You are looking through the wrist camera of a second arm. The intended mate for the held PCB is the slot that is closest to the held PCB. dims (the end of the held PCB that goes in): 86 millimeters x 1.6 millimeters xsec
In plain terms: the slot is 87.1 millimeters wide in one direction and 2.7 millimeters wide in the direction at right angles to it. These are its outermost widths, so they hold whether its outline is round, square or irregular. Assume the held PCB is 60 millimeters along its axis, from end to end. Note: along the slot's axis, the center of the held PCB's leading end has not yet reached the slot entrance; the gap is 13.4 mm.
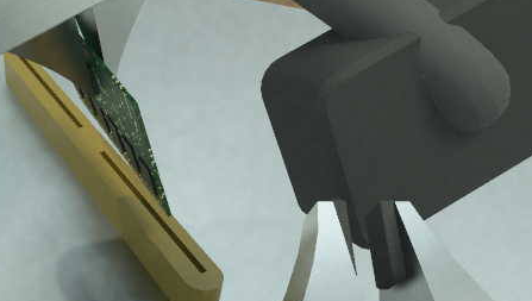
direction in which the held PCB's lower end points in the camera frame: [0.25, 0.60, 0.76]
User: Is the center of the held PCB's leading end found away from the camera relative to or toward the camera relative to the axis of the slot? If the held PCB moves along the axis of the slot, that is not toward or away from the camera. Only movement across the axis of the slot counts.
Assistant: away
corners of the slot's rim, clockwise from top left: [100, 153], [105, 152], [205, 269], [199, 271]
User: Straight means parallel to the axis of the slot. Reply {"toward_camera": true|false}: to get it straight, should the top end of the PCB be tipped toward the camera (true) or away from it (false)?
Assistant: {"toward_camera": false}
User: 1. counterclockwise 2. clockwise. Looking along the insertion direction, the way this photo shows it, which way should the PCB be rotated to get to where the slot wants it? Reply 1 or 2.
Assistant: 1
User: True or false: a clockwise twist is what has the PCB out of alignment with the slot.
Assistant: True
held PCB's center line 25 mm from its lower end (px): [106, 109]
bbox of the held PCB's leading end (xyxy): [82, 100, 169, 213]
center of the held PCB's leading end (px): [121, 152]
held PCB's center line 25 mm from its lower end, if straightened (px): [124, 100]
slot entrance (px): [147, 205]
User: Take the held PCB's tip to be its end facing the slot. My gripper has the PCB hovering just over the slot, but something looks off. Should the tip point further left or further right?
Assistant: Further left.
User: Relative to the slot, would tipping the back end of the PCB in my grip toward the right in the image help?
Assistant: Yes
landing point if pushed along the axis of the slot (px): [120, 177]
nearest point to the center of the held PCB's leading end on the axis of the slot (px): [149, 179]
